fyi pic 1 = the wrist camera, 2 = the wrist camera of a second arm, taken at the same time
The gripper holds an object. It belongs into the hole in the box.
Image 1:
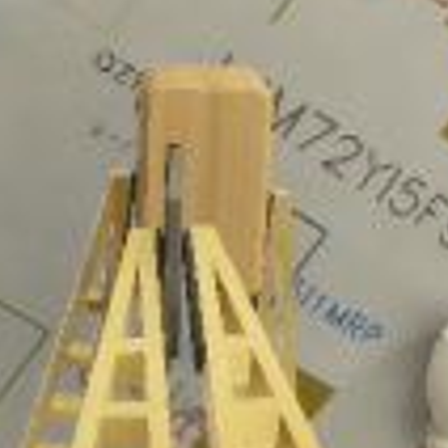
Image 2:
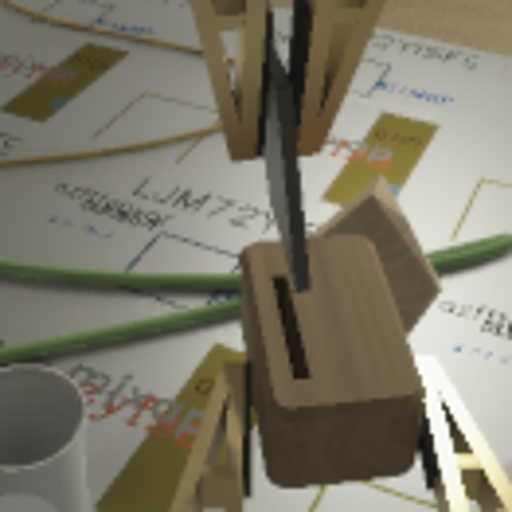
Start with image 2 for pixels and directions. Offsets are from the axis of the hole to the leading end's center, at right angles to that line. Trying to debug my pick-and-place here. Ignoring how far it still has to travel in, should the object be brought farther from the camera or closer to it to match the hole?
Closer
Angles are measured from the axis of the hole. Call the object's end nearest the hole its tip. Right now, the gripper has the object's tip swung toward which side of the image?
Right
